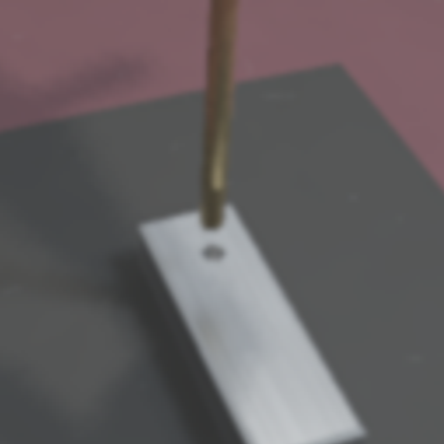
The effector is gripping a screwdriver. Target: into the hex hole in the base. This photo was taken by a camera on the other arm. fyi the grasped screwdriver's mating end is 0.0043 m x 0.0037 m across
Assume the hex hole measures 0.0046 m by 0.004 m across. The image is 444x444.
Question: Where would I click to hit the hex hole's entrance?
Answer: [213, 252]
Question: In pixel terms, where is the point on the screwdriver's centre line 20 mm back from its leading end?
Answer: [217, 131]
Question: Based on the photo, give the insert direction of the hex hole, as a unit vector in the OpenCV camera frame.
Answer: [-0.01, 0.71, 0.71]
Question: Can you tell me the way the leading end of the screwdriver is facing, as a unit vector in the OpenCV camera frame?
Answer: [-0.02, 0.70, 0.71]
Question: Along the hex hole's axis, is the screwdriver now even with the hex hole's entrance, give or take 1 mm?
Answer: No
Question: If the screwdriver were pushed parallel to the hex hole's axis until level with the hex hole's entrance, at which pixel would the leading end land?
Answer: [208, 273]
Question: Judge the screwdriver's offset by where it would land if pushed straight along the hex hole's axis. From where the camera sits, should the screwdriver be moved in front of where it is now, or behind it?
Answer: behind
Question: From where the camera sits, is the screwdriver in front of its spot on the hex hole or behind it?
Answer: in front
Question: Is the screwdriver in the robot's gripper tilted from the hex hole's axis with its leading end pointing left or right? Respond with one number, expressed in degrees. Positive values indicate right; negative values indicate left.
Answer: 0
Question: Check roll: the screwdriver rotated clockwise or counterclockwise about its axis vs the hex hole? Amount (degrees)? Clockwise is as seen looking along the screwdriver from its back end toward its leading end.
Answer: Can't tell exactly from this view: probably between 10 deg clockwise and 39 deg counterclockwise. A closer look or another angle would help.
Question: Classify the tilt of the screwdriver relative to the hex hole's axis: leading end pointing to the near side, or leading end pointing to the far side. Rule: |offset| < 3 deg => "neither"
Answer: neither
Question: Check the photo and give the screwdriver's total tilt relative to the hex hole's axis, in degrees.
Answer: 0 deg
